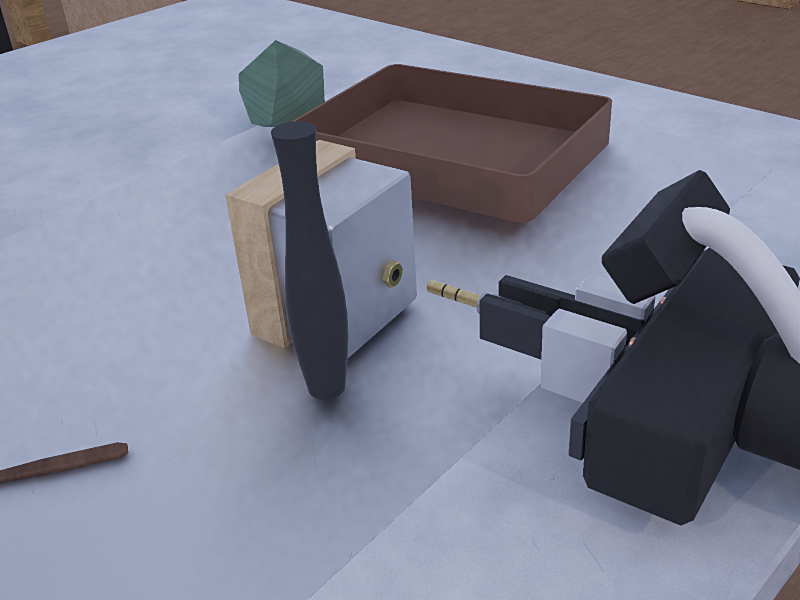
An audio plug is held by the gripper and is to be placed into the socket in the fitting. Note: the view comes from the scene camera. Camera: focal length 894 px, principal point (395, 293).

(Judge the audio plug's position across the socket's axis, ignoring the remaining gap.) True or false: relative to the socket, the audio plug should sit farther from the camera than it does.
True
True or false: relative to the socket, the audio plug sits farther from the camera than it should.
False
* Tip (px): (429, 285)
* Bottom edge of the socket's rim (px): (393, 281)
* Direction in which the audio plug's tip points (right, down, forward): [-0.82, -0.27, 0.50]
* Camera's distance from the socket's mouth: 45.4 cm
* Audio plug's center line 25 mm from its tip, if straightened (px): (473, 299)
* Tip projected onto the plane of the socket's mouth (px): (390, 273)
